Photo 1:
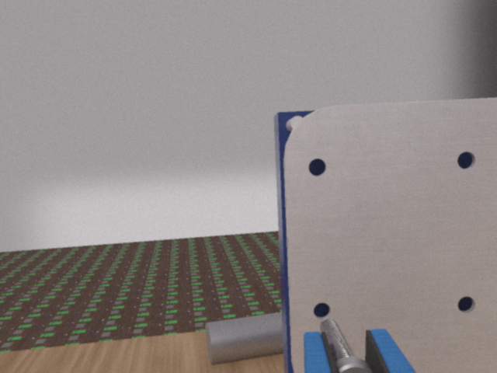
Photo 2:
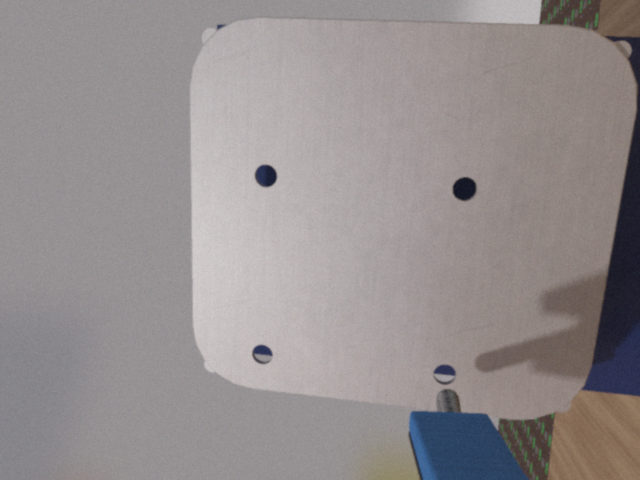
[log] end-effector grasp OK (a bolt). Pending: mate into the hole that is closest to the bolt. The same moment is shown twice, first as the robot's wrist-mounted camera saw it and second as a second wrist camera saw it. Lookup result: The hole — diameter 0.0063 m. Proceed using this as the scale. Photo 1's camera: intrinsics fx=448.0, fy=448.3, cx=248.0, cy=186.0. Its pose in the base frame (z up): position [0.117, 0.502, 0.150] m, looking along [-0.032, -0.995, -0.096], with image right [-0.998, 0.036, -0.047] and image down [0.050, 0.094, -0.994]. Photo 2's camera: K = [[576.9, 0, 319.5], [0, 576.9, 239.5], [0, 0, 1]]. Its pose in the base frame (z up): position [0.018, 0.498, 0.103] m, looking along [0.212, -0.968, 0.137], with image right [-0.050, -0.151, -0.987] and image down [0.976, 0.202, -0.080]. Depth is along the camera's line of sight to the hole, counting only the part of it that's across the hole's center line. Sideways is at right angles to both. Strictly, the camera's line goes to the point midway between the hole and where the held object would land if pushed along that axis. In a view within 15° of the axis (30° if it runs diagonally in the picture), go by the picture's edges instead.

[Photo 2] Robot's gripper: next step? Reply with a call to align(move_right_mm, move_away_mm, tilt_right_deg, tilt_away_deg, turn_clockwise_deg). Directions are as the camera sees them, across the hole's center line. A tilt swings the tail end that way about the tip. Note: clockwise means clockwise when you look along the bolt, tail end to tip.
align(0.0, 0.0, 0, 0, 0)
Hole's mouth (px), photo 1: (322, 311)
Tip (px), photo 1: (328, 325)
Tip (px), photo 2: (447, 398)
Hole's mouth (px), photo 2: (444, 374)
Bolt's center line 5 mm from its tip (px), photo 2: (448, 408)
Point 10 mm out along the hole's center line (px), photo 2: (446, 392)
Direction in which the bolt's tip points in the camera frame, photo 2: [0.15, -0.24, 0.96]
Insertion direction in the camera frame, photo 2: [0.15, -0.24, 0.96]
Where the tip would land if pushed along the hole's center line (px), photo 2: (444, 374)
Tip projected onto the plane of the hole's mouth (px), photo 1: (322, 311)
